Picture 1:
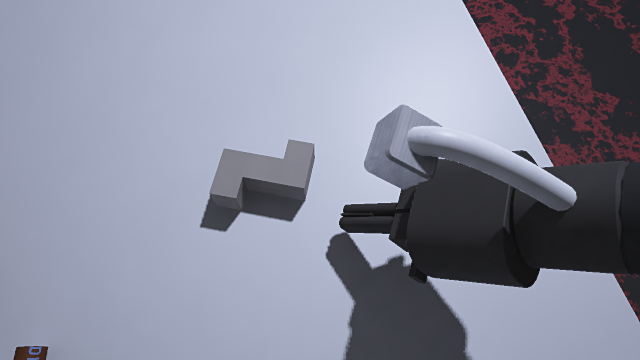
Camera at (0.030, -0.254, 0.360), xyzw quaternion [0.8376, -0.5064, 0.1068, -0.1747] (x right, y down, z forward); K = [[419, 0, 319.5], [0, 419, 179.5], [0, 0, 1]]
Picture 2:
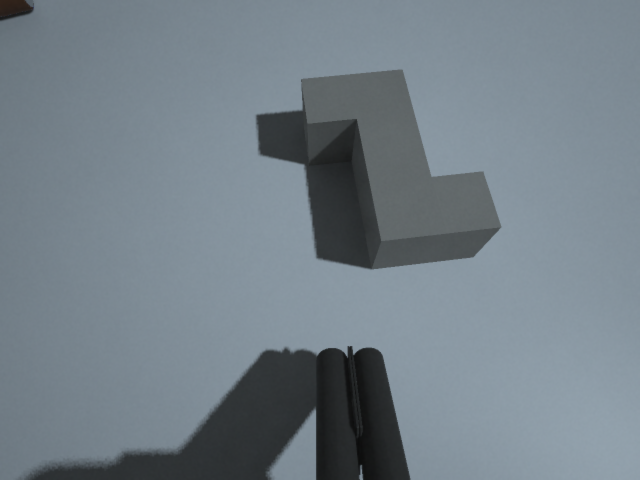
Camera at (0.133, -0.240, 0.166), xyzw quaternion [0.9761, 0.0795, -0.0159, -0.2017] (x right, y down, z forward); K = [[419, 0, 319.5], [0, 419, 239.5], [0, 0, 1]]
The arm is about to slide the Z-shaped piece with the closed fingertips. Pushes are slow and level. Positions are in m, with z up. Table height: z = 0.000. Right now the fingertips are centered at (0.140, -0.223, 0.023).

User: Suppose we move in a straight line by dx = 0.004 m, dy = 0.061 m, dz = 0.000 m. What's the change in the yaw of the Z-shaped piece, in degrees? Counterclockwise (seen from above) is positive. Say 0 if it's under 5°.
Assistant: 0

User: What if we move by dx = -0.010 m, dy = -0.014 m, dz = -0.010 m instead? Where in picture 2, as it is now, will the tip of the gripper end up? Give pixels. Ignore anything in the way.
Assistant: (313, 407)

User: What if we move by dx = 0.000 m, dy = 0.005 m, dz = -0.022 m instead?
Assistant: (347, 360)

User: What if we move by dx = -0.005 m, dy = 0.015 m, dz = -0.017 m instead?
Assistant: (337, 331)

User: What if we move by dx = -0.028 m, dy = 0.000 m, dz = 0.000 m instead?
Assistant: (265, 353)

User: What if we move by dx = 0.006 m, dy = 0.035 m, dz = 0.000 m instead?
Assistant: (378, 270)
